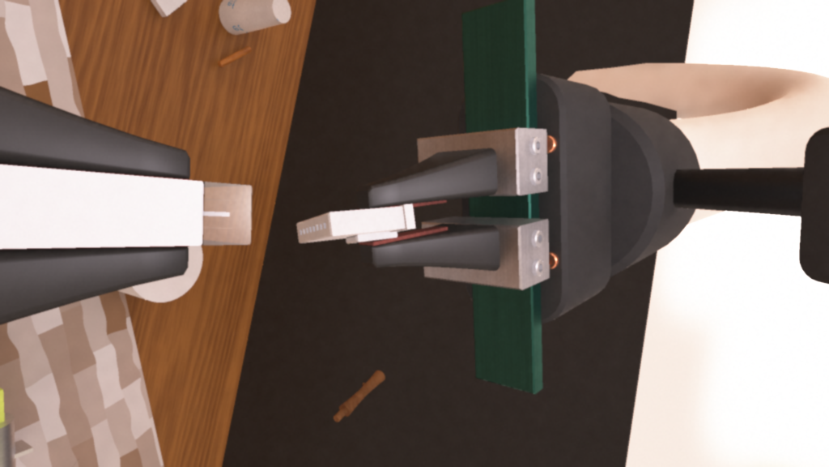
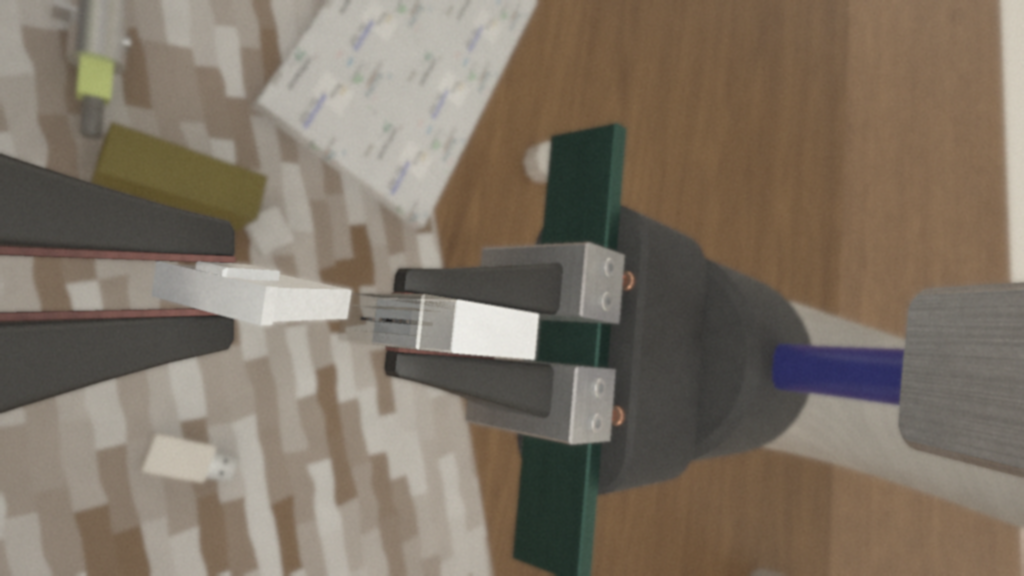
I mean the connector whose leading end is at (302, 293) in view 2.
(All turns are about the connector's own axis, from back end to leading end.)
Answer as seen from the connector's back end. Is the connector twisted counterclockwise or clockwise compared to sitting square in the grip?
clockwise

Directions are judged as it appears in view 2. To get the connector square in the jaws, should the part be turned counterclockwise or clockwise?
counterclockwise

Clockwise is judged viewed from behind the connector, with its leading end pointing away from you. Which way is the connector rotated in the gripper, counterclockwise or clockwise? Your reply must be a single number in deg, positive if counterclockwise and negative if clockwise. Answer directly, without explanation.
-10
